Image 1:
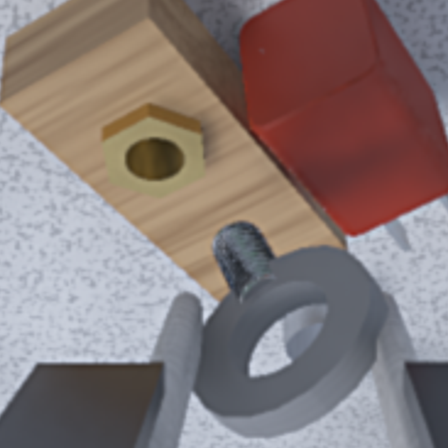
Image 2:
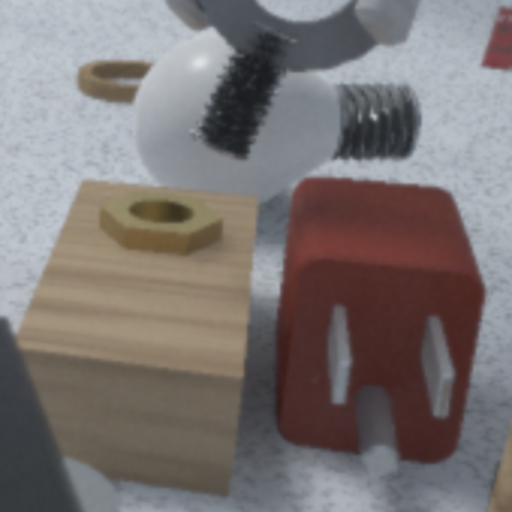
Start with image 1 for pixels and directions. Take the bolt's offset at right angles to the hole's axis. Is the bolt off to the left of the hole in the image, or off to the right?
It's off to the right.
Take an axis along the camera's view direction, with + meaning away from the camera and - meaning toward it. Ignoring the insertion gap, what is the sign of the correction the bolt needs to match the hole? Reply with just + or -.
-
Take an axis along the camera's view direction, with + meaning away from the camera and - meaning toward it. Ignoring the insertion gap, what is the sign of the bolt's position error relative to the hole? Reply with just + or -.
+
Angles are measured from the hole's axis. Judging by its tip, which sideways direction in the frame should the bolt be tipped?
Right
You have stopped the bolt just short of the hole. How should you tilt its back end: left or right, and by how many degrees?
Left, 10.1°
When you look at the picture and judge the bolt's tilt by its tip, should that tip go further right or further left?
The tip should go further right.
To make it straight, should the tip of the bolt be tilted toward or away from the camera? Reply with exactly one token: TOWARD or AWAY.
TOWARD
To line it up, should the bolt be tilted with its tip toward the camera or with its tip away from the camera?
Tilt it 18.8° with its tip toward the camera.
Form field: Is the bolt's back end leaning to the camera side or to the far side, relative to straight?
The back end leans 18.8° to the camera side.
